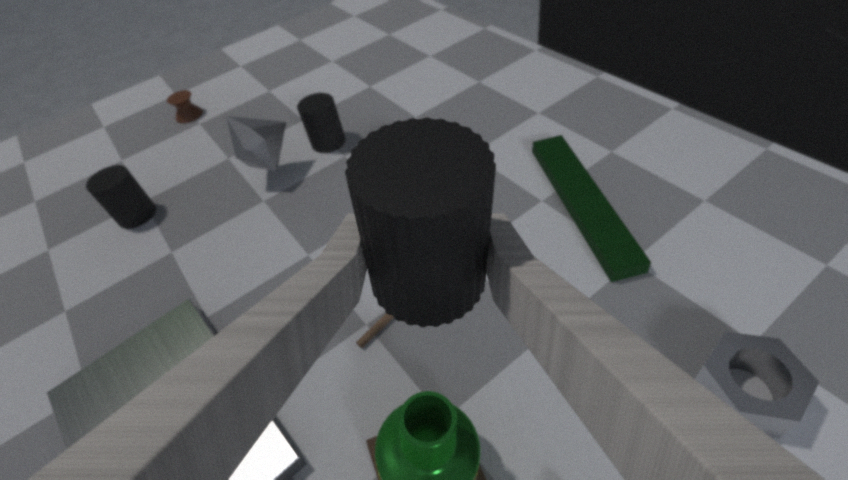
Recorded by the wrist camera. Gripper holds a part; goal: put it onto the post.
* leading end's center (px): [428, 276]
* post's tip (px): [427, 417]
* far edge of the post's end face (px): [427, 390]
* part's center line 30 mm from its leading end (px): [420, 168]
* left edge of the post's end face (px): [398, 417]
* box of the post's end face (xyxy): [398, 390, 457, 447]
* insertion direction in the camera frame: [0.00, 0.69, 0.72]
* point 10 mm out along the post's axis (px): [427, 403]
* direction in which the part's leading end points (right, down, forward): [0.04, 0.64, 0.77]
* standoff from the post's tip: 68 mm
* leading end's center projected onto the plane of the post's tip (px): [427, 417]
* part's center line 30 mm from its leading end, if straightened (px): [428, 158]
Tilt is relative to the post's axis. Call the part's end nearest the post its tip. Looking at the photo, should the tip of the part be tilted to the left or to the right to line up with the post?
To the left.
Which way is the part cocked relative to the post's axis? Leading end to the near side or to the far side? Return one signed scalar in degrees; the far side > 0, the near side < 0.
4.5
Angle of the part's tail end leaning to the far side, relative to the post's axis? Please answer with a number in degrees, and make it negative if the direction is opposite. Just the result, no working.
-4.5
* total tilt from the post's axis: 5.1 deg
